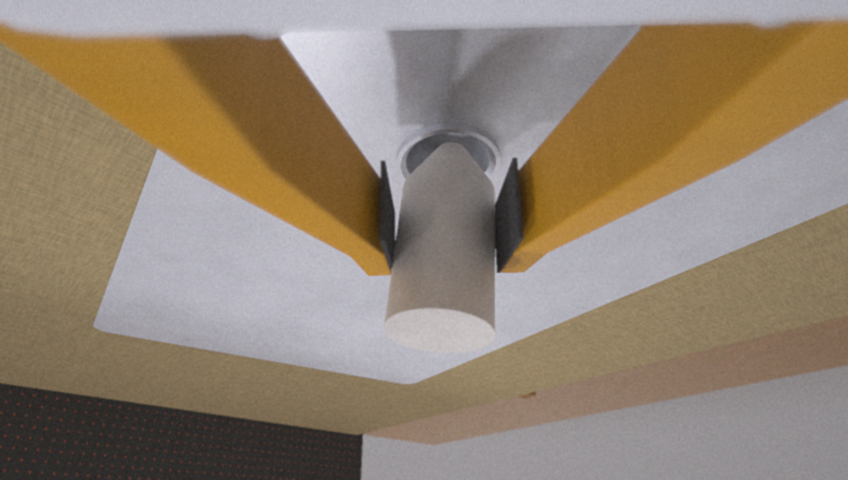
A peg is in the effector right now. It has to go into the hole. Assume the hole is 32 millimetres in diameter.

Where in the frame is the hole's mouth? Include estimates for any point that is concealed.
[448, 166]
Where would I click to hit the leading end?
[451, 153]
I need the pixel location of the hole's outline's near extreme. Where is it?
[446, 136]
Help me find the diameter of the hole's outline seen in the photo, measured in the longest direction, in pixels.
85
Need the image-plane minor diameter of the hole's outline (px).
55
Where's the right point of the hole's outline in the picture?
[490, 163]
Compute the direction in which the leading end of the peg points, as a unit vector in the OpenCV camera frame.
[0.08, -0.83, 0.55]
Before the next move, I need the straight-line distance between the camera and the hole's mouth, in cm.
18.7 cm
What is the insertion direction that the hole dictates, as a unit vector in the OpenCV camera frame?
[-0.02, -0.85, 0.53]
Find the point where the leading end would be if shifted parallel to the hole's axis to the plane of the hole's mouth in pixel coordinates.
[451, 151]
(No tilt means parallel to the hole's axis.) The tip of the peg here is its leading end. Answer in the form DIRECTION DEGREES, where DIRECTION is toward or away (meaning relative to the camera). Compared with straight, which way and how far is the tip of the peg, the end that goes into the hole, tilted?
away 2
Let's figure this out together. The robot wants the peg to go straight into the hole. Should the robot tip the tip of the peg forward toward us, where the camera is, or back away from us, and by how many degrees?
Forward toward us, 2 degrees.
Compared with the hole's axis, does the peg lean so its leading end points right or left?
Right
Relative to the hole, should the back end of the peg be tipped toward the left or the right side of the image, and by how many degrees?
Toward the right side, 6 degrees
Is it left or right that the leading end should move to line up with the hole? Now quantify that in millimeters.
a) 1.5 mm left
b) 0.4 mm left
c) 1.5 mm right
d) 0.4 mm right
a
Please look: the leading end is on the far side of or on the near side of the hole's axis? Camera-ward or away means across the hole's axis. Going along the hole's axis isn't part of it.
Near side
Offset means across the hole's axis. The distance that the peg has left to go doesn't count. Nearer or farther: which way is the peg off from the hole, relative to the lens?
Nearer
